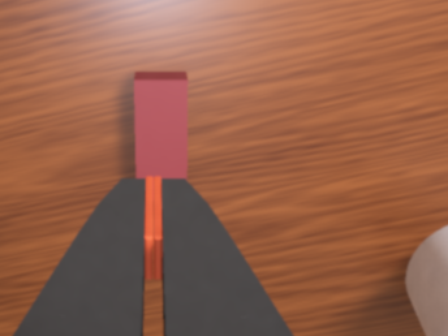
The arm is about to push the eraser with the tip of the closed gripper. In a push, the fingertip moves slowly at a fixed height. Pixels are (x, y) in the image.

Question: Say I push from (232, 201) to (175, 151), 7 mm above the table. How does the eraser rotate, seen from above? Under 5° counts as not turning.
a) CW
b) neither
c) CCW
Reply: a
